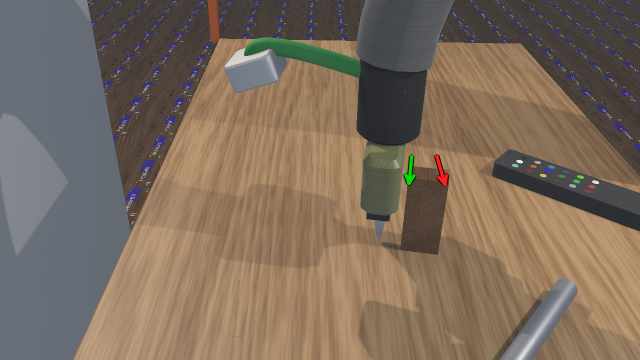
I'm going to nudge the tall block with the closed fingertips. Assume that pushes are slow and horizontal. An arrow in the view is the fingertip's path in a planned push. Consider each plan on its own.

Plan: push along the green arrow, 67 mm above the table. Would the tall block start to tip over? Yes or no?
Yes

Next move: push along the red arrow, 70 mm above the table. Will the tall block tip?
Yes.
